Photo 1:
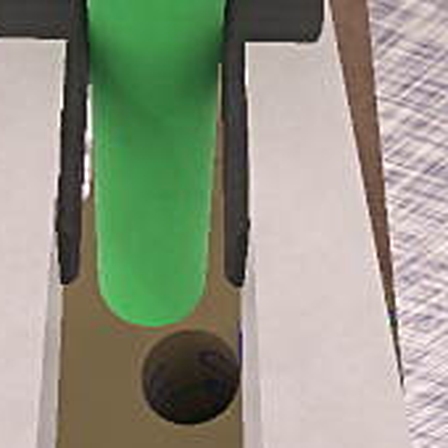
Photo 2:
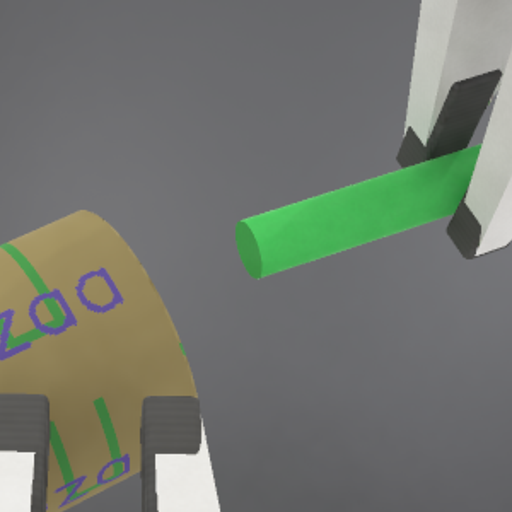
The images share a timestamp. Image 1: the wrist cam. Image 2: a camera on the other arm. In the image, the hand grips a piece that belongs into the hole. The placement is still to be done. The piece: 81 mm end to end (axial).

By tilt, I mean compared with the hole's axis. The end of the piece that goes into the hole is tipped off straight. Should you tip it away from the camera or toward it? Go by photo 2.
toward
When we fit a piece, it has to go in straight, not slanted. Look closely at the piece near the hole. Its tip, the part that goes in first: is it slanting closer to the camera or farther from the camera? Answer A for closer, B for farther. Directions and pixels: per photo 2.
B
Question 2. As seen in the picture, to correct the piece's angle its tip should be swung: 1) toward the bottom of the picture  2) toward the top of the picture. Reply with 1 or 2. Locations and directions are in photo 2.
1
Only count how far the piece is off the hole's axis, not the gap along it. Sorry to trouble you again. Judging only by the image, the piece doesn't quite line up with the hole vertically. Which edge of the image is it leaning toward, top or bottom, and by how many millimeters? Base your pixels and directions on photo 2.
Top, 0.9 mm
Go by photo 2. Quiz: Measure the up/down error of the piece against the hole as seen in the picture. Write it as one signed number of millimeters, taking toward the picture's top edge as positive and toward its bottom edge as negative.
+0.9 mm
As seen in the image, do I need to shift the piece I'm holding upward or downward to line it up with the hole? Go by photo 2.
downward
